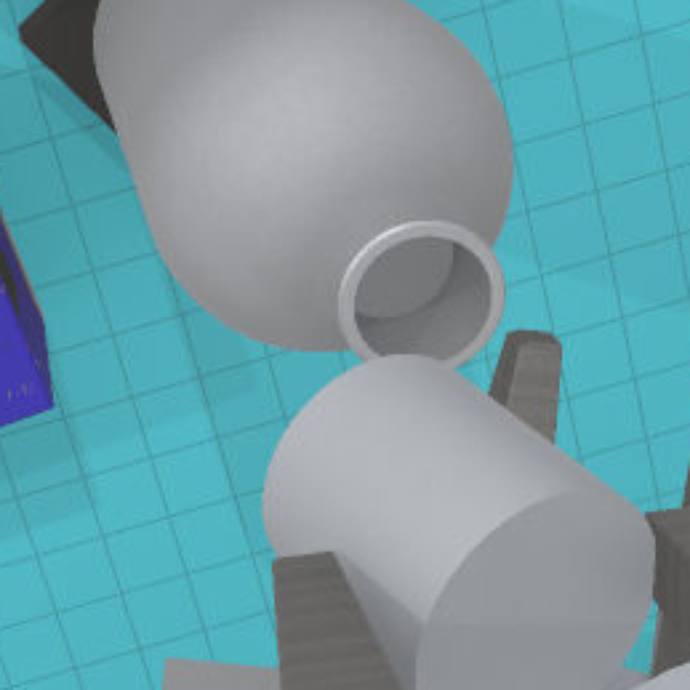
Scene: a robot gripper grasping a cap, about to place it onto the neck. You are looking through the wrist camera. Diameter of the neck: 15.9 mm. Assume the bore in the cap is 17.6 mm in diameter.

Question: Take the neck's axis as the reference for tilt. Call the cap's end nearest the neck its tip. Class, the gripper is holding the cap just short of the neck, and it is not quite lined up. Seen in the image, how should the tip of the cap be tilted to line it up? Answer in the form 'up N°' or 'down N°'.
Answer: down 4°

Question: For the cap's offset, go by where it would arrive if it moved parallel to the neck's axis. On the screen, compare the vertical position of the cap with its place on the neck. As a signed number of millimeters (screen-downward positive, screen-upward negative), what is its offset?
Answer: +9.0 mm

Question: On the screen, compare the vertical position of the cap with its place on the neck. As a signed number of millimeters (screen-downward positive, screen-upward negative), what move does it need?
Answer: -9.0 mm

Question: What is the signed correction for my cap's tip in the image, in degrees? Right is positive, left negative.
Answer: 19°

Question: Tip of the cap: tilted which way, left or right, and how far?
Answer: 19° to the left

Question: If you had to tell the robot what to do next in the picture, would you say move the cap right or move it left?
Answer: I'd say move it right.
